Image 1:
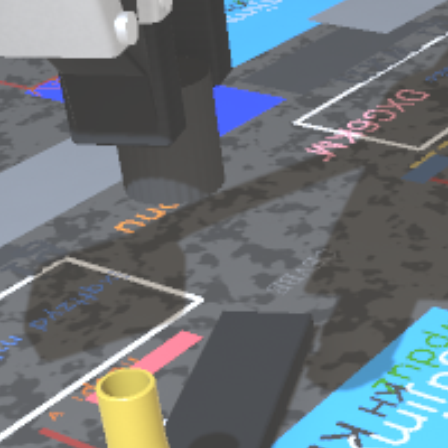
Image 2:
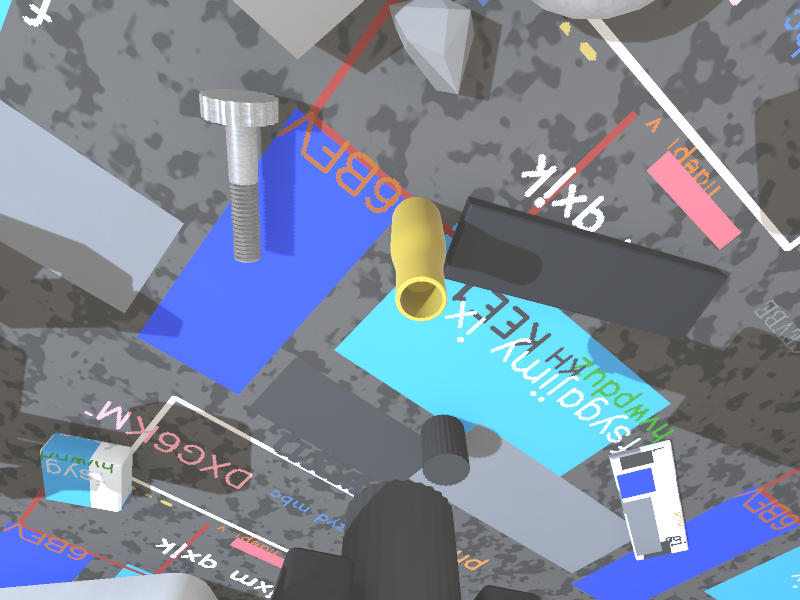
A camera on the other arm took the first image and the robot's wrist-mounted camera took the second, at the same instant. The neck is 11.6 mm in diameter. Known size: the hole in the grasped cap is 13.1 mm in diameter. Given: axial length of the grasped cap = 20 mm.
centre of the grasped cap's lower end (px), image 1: [175, 183]
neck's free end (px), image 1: [125, 383]
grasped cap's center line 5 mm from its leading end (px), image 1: [170, 157]
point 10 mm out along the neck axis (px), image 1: [116, 339]
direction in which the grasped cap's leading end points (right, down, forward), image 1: [0.04, 0.82, 0.57]
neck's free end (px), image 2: [421, 300]
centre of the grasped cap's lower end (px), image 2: [399, 515]
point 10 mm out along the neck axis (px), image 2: [422, 324]
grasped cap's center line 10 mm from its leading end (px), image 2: [399, 576]
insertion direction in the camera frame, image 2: [0.01, -0.51, 0.86]
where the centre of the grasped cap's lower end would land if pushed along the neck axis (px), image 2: [400, 357]
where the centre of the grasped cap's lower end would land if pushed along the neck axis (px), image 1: [207, 387]
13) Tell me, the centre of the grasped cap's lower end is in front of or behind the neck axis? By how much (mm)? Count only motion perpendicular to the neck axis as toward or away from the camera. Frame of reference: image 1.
in front, 6.2 mm
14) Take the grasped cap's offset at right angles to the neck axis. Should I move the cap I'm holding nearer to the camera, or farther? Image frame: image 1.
I should move it farther.
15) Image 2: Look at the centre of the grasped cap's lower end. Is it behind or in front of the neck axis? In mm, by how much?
behind, 15.7 mm
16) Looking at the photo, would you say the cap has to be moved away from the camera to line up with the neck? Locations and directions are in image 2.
No
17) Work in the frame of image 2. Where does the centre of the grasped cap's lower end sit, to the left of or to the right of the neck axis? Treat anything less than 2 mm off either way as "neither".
left
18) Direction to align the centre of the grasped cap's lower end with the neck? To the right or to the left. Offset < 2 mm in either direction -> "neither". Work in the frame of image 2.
right
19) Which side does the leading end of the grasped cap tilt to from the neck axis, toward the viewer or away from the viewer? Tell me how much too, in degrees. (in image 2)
0 deg
